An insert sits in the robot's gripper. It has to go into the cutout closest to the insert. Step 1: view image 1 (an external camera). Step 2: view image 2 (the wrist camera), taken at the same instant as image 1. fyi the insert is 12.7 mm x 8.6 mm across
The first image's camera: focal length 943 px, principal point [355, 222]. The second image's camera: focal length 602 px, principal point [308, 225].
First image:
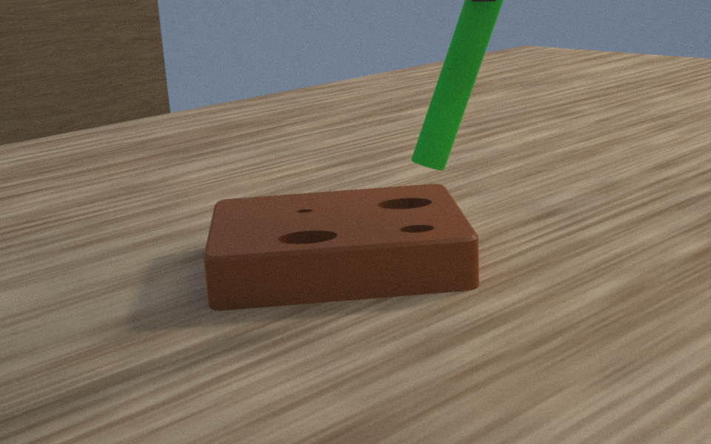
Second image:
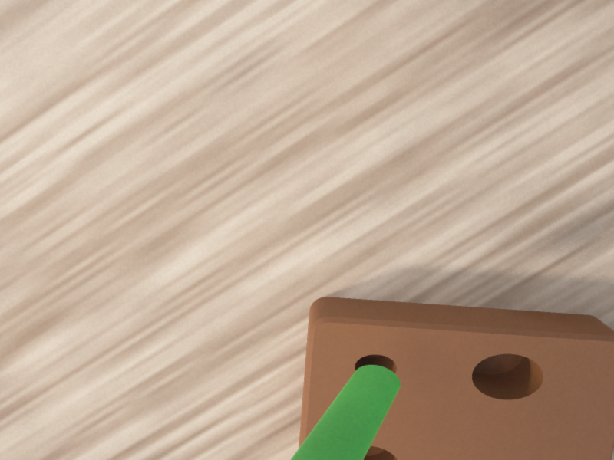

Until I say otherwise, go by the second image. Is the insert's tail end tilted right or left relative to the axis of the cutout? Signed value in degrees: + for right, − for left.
-19

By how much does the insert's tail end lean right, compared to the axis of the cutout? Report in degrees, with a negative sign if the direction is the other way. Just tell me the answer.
-19

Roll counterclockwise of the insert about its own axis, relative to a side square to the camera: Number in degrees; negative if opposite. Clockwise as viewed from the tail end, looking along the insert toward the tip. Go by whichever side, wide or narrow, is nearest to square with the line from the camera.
26

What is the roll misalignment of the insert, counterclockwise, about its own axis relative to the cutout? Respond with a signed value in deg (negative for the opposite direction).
2

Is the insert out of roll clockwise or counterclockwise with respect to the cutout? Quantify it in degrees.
2° counterclockwise

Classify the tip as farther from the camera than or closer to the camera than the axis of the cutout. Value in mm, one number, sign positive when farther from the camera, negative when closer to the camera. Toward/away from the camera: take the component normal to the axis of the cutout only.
-9.2

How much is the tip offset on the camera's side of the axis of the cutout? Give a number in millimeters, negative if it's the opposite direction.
9.2

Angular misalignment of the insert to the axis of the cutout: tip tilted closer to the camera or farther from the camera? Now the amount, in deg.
8° farther

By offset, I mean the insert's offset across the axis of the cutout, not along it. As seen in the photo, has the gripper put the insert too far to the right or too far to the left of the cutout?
It has put it too far to the left.

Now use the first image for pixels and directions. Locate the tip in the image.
[427, 164]

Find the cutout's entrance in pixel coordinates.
[416, 228]

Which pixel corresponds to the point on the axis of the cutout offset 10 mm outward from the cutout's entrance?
[416, 203]

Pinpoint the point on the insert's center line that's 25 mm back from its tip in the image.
[450, 98]

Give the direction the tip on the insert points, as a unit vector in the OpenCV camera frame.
[-0.30, 0.91, 0.28]

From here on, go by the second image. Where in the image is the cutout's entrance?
[375, 368]

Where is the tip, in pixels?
[376, 380]

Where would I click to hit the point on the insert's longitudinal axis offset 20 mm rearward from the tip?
[356, 413]

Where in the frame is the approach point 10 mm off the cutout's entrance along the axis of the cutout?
[379, 383]

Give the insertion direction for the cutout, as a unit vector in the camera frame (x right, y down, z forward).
[0.00, -0.20, 0.98]

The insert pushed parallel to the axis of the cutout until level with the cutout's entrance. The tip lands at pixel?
[366, 341]

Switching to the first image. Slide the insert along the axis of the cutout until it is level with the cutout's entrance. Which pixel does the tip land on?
[429, 235]
